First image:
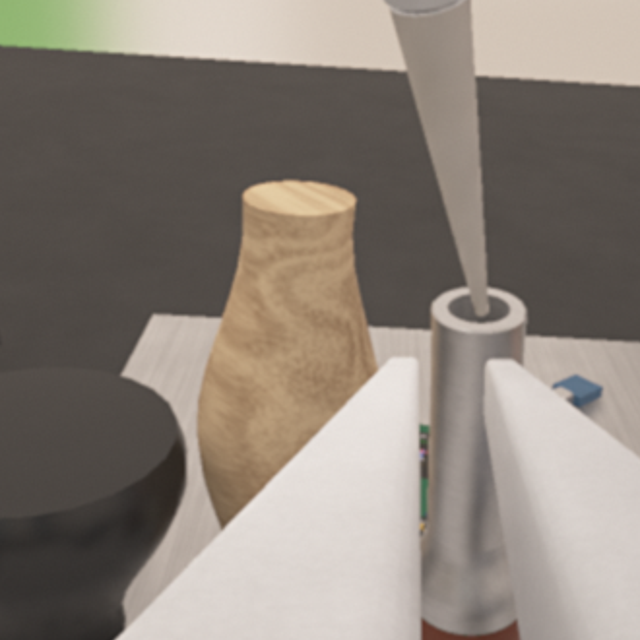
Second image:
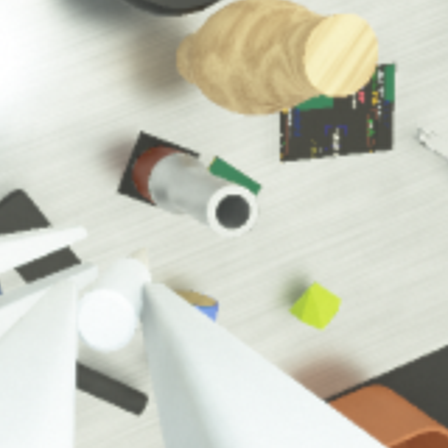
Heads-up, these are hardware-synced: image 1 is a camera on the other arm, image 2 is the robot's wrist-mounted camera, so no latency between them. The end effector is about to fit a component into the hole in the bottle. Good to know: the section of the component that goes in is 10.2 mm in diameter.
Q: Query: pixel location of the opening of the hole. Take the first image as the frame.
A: [479, 308]

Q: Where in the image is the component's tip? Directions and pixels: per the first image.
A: [482, 311]

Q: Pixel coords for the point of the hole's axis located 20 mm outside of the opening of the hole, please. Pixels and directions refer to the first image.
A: [483, 214]

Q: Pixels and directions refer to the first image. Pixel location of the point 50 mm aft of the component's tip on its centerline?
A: [432, 16]

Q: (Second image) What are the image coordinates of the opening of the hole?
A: [233, 212]

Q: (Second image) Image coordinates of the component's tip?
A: [143, 250]

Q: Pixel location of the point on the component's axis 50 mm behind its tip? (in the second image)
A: [128, 278]

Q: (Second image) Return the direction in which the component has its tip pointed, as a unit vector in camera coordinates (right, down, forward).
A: [0.19, -0.07, 0.98]

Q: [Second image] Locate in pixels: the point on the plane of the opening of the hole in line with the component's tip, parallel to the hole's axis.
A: [132, 238]

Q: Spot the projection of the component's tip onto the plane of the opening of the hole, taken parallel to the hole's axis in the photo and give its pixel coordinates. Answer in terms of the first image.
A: [477, 411]

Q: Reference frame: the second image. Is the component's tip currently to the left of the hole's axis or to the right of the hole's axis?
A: Left

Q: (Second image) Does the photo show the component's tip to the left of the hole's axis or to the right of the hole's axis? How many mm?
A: Left, 34.6 mm

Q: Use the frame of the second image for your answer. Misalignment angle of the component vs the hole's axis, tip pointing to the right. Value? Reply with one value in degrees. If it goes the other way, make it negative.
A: 16.0

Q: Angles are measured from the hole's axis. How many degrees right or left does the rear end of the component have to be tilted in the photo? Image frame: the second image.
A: 16.0° right.

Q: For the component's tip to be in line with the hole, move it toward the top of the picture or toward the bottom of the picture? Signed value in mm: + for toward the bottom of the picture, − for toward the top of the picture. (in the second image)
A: -8.5

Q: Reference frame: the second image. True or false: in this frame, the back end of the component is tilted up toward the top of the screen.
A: True

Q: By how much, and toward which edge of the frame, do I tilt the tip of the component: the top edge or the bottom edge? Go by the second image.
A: 5.5° toward the top edge
